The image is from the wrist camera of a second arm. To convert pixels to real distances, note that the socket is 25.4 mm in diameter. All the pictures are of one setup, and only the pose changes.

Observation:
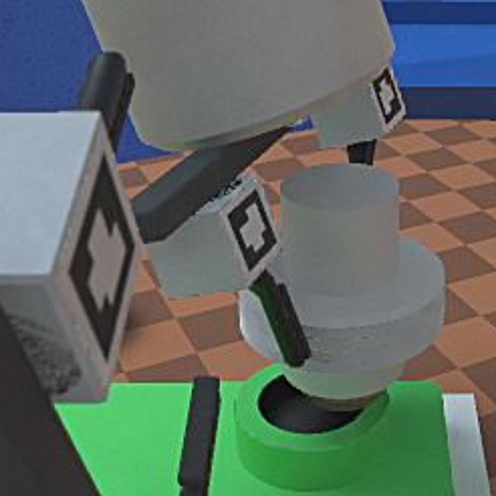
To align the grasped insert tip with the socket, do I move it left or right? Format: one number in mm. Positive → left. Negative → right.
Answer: 7.9
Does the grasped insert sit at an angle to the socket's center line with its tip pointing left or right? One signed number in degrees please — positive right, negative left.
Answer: 0
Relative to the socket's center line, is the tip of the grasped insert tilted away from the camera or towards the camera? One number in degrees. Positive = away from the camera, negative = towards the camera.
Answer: 0
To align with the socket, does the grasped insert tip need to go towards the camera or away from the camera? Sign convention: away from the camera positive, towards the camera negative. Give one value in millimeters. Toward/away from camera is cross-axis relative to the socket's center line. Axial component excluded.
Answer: -3.8
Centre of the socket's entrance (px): (312, 399)

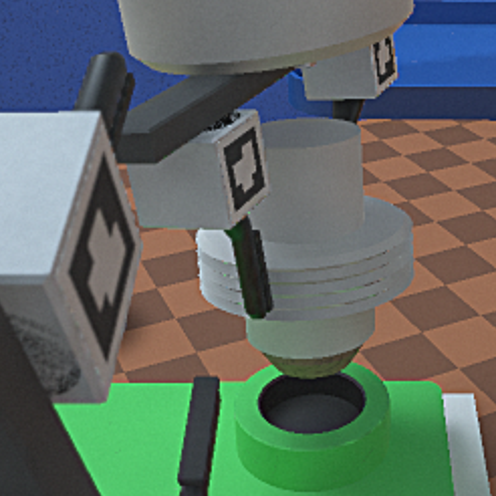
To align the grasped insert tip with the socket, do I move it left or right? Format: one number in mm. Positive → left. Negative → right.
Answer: 0.6
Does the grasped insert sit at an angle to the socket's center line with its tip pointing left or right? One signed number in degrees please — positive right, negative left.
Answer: 1
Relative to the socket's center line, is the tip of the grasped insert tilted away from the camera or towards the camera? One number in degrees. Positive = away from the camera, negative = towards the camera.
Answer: -7
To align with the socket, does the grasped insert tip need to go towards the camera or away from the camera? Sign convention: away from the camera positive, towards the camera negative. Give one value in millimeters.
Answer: 4.0
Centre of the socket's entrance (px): (312, 399)

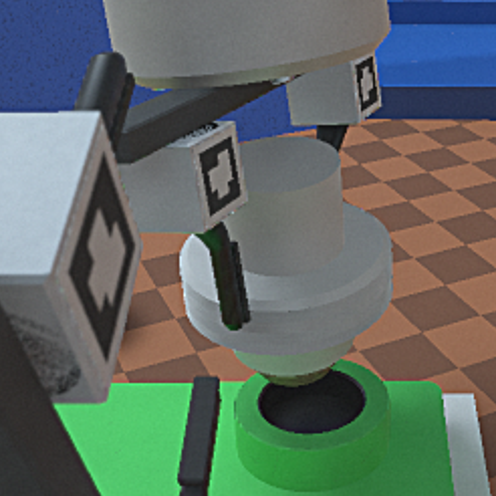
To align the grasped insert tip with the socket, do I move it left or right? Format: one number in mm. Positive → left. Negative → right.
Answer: -3.6
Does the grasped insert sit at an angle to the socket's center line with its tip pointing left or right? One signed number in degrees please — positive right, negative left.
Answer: 2
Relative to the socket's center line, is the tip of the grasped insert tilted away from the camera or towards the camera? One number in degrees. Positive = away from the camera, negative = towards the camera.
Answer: 5
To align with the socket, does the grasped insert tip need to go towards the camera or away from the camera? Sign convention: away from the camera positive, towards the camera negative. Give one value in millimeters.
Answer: -5.2
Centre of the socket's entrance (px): (312, 399)

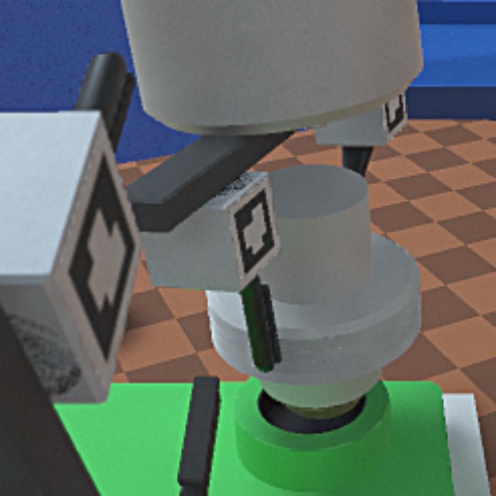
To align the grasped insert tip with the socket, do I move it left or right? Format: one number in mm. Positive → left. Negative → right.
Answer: 2.6
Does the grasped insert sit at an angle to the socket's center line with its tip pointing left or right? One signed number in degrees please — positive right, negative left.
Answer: 2
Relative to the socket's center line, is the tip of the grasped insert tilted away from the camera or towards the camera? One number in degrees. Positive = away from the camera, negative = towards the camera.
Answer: 2
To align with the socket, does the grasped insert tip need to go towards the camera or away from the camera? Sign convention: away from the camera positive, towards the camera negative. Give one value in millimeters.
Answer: 1.1
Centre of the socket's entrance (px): (312, 399)

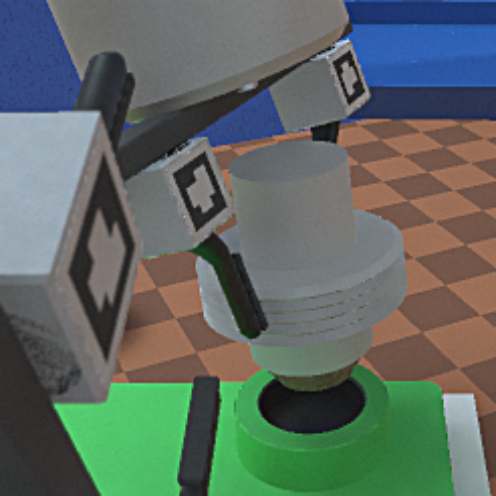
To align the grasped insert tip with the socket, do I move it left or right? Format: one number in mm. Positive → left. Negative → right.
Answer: 1.1
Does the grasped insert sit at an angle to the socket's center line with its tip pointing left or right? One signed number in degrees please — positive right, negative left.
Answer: 5
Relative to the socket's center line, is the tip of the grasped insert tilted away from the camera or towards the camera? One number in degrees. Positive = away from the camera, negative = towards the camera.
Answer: -3
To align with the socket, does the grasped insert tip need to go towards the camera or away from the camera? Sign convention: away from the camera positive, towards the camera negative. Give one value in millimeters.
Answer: -3.9
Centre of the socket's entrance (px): (312, 399)

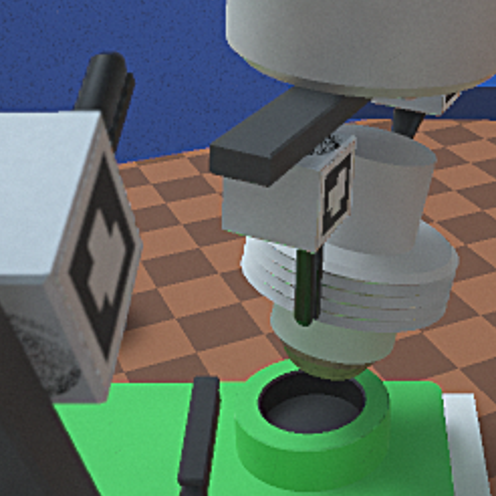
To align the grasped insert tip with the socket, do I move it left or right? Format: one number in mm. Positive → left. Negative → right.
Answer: 3.5
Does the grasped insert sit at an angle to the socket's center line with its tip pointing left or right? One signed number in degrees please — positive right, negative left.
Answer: -14
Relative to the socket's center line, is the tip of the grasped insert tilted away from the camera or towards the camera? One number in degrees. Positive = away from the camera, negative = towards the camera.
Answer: -4
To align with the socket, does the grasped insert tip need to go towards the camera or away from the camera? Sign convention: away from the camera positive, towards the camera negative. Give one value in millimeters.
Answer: 0.5
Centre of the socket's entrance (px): (312, 399)
